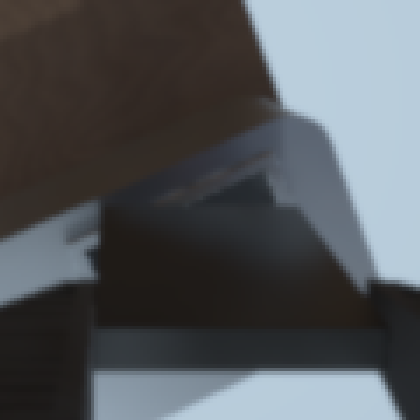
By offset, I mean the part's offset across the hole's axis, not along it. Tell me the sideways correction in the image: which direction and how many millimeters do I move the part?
Left, 2 mm
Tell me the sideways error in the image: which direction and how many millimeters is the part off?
Right, 2 mm
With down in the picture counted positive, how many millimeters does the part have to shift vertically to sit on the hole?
2 mm
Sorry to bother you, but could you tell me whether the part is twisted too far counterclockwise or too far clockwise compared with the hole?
Clockwise
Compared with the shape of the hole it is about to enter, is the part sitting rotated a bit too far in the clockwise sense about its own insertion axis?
Yes
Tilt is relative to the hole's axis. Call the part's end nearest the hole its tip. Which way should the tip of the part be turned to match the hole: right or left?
Left
